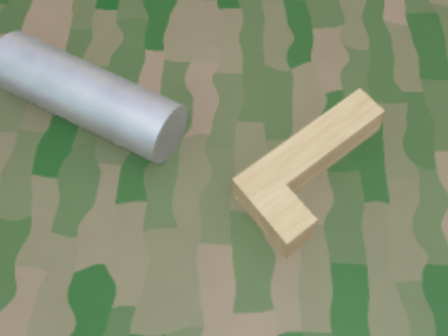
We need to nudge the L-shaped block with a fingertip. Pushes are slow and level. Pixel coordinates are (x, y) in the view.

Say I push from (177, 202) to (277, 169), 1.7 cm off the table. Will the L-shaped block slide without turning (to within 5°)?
Yes
